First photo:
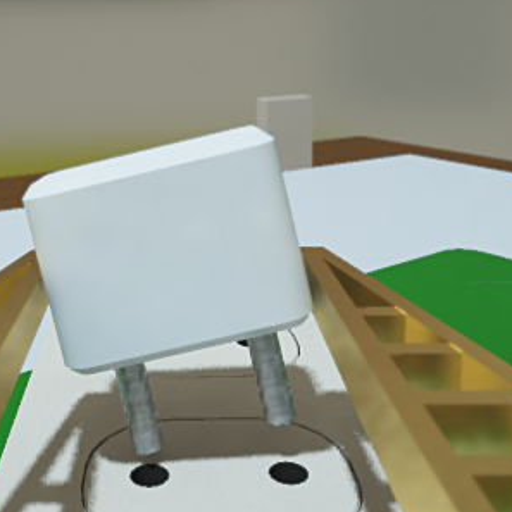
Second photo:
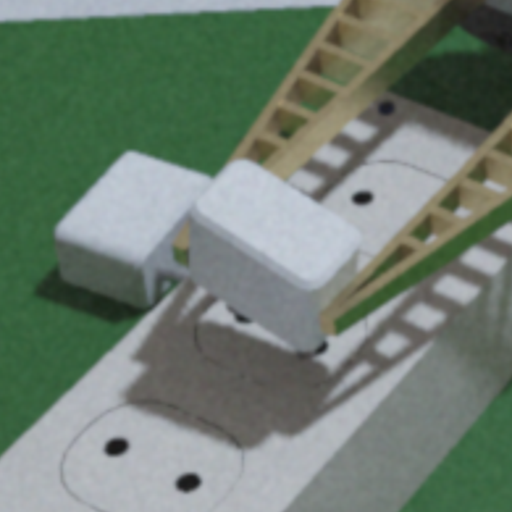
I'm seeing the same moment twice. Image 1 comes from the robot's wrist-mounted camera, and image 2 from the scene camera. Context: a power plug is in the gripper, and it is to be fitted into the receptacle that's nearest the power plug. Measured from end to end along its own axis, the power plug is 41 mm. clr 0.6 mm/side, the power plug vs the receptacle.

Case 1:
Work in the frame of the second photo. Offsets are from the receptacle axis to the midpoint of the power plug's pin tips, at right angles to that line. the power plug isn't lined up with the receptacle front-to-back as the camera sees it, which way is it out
forward, toward the camera

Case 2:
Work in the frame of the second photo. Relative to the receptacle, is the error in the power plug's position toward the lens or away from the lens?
Toward the lens

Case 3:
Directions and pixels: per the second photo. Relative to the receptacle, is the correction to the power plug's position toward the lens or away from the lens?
Away from the lens

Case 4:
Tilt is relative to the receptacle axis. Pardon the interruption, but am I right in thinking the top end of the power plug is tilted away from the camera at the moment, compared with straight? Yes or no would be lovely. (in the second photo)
No

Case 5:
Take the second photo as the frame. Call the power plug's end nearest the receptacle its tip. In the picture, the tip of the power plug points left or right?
left

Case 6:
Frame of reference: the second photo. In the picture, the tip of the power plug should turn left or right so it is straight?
right

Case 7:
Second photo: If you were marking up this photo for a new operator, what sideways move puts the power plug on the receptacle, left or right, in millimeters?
Right, 2.3 mm
